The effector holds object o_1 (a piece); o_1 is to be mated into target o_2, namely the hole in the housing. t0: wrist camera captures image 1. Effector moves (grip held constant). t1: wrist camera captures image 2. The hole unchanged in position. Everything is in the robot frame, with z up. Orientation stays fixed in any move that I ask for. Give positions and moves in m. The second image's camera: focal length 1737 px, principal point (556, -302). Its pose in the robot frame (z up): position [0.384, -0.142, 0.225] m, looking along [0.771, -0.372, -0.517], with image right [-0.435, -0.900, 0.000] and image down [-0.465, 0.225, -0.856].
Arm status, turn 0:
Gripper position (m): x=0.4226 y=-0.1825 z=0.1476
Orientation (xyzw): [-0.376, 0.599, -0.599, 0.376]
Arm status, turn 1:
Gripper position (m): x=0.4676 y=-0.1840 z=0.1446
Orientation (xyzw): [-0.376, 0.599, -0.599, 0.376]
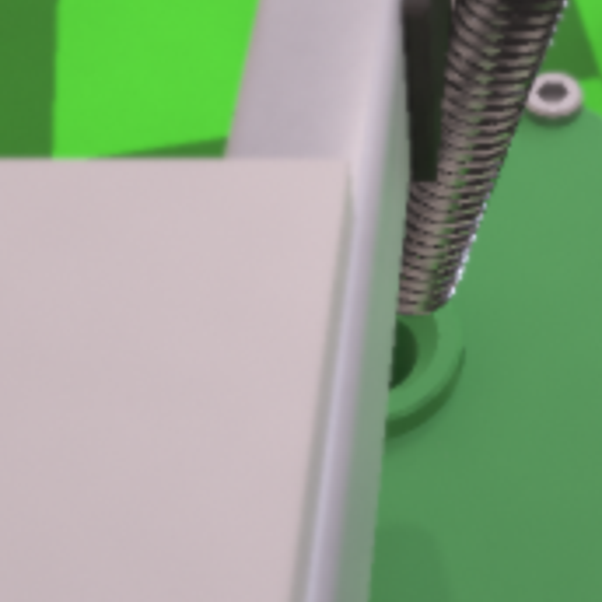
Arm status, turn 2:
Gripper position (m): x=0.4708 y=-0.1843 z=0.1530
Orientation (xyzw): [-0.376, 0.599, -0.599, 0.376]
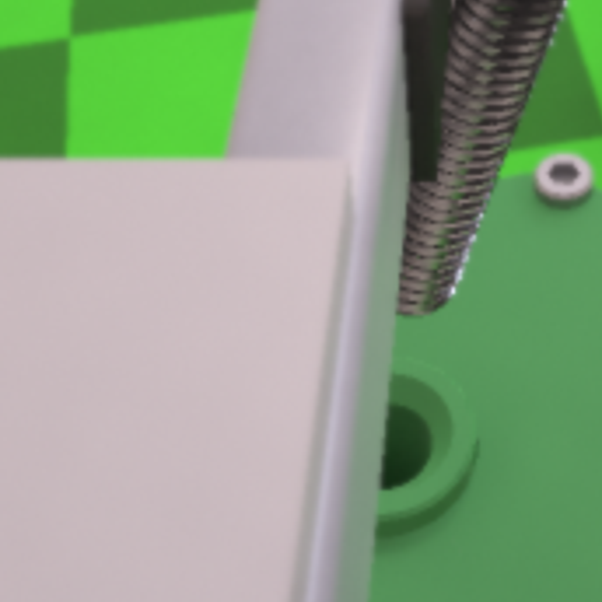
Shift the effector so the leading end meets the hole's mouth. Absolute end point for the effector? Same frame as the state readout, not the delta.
x=0.4752 y=-0.1828 z=0.1293
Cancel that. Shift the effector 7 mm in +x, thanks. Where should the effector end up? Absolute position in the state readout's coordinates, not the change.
x=0.4778 y=-0.1843 z=0.1530
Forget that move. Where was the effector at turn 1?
x=0.4676 y=-0.1840 z=0.1446
